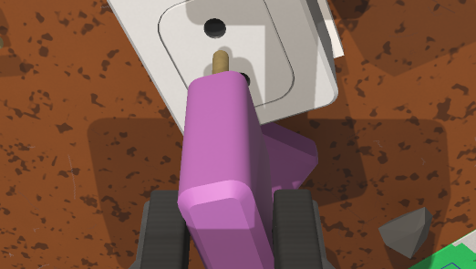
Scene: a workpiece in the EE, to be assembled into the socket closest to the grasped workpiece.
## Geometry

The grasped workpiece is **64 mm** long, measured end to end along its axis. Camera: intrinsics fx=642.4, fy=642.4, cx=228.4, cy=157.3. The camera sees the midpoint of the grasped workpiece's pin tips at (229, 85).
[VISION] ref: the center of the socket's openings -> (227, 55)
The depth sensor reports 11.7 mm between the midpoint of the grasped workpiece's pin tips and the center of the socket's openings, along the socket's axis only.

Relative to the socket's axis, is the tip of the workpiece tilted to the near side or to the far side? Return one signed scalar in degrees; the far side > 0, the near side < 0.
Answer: 2
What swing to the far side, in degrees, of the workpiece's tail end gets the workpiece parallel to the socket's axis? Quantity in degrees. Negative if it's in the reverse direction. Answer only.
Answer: 2
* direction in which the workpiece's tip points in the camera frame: [0.00, -0.62, 0.79]
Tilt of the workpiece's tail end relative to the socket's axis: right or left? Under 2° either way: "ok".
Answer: right
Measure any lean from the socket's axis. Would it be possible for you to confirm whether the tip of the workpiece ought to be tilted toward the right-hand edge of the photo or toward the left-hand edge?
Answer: It ought to be tilted toward the right-hand edge.
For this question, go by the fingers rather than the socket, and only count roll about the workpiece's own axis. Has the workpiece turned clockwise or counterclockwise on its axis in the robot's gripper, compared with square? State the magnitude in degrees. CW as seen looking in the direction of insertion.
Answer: counterclockwise, 15°
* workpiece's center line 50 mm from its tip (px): (230, 204)
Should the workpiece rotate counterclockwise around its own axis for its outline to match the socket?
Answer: yes
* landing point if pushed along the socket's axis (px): (231, 63)
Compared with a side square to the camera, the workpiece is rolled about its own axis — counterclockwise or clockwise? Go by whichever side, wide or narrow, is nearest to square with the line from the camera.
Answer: counterclockwise
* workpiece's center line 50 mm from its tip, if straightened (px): (218, 207)
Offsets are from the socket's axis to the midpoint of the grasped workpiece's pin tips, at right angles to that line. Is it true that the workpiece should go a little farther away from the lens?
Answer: No
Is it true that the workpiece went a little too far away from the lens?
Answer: Yes
